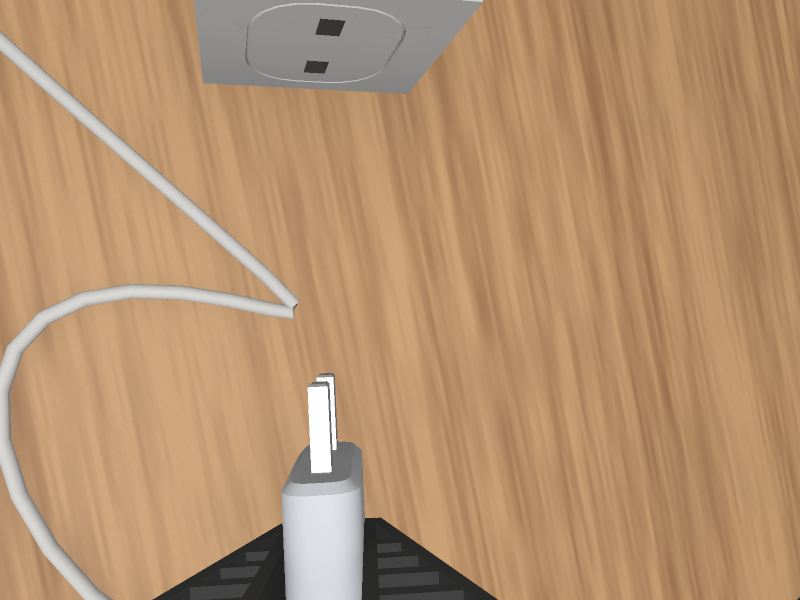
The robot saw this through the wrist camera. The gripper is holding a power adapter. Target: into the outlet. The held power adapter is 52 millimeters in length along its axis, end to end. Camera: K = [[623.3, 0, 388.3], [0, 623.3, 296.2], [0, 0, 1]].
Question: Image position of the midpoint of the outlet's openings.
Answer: (322,49)

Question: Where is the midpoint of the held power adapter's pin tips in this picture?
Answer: (322,378)

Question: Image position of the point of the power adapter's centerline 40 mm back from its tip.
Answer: (330,560)

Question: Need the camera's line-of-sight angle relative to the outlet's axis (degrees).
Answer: 67°

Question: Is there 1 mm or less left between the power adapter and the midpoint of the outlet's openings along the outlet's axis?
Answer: no

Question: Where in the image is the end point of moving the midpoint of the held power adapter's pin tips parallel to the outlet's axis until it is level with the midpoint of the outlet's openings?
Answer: (311,44)

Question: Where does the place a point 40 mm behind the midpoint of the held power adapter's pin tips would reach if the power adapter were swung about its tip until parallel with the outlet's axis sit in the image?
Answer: (328,558)

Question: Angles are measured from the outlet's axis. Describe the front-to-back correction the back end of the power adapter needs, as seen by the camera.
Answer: Leaning away from the camera

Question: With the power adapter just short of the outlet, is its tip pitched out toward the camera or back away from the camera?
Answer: Back away from the camera

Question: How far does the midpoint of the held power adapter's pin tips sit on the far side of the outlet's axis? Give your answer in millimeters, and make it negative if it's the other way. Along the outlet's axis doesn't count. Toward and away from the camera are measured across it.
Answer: -2

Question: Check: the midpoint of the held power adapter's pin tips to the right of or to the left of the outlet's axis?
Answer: left

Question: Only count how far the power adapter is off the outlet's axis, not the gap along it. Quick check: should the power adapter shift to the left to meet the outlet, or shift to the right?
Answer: It should shift to the right.

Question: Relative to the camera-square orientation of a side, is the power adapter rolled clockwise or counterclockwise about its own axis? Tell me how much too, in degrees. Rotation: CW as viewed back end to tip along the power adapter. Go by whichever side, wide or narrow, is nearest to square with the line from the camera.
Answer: counterclockwise, 4°

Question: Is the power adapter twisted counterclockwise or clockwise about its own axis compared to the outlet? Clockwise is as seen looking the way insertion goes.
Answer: counterclockwise

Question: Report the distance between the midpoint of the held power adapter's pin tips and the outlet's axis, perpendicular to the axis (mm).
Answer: 3 mm
